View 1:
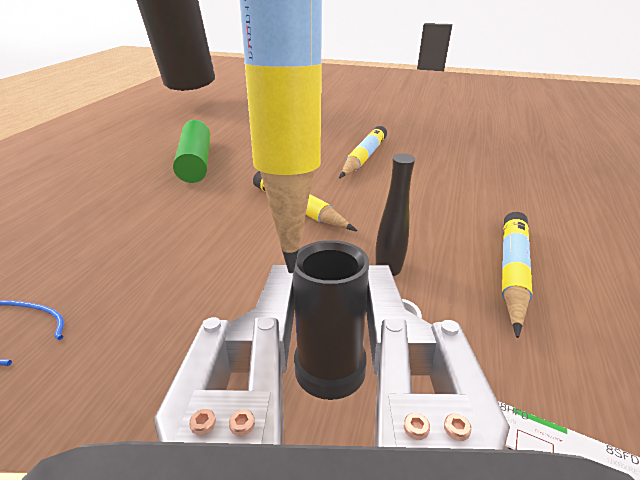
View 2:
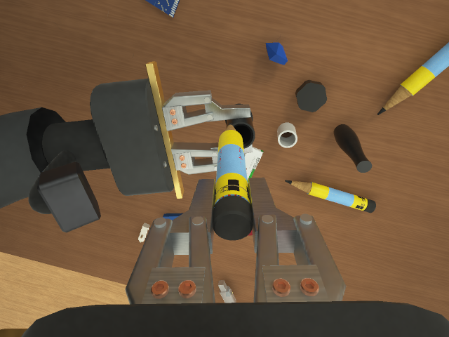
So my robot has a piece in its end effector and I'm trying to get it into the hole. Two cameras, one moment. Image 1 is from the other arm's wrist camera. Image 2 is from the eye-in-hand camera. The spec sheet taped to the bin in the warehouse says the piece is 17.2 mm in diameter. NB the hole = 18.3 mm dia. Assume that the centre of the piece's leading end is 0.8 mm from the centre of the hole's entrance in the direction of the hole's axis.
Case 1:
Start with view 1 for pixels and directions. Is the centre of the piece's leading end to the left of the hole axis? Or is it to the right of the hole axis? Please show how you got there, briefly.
Leading end at (291, 271), hole at (330, 260)
Gap along the axis ≈ 0.8 mm
Pushed straight in, it lands at (291, 273)
Its miss has a component of 39.6 px to the left
Scale that way ≈ 3.17 px/mm
Offset = 39.6 / 3.17 = 12.5 mm
So: Left
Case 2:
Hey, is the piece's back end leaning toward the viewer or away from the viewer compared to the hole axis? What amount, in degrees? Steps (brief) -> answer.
Leading end at (291, 271)
50 mm back along its center line: (284, 99)
If it were straight, that would be at (279, 99)
The difference has a component of 0.1 px away from the viewer
At about 0.8 px/mm, that's 0.1 / 0.8 = 0.1 mm
Its back end leans asin(0.1 / 50) = 0° that way
So: 0 degrees
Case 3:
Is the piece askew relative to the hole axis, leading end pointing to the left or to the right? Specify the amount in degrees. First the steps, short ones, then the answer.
Leading end at (291, 271)
50 mm back along its center line: (284, 99)
If it were straight, that would be at (279, 99)
The difference has a component of 5.1 px to the right
At about 4.24 px/mm, that's 5.1 / 4.24 = 1.2 mm
Its back end leans asin(1.2 / 50) = 1° that way, so its leading end points to the left
So: Left, 1 degree
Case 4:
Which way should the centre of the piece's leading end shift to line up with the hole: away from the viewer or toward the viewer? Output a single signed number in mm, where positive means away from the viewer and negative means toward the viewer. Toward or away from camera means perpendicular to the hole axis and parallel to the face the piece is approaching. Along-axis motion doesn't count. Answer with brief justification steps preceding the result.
View 1: leading end at (291, 271), hole at (330, 260)
View 2: leading end at (230, 123), hole at (240, 136)
Let g be the gap along the axis, d the offset away from view 1's camera, and s the offset to the right in view 1
s ≈ -12.5 mm
In view 1 it looks -3.6 mm out along the axis: 0.83 g + 0.56 d + 0.04 s = -3.6
In view 2 it looks -7.6 mm across the axis (right is positive): 1.0 d + 0.05 s = -7.6
Solving: g = 1.0 mm, d = -7.0 mm
So: +7.0
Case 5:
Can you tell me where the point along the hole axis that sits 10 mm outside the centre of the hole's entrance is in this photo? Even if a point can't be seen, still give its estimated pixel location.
(330, 233)
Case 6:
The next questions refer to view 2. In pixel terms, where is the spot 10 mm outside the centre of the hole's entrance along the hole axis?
(241, 140)
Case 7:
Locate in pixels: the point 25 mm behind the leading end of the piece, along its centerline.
(230, 135)
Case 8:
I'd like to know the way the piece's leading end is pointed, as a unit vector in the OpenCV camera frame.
[0.01, -0.51, 0.86]
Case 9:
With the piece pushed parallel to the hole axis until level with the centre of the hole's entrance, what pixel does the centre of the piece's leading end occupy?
(230, 123)
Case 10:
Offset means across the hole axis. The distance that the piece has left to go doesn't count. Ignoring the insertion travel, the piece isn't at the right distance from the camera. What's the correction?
Move it farther from the camera.
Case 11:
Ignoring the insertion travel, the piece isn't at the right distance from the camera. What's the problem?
It's too close to the camera.
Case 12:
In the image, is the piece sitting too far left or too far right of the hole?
Left
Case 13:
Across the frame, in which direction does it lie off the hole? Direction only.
left
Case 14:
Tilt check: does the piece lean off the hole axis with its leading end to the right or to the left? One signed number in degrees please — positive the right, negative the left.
0
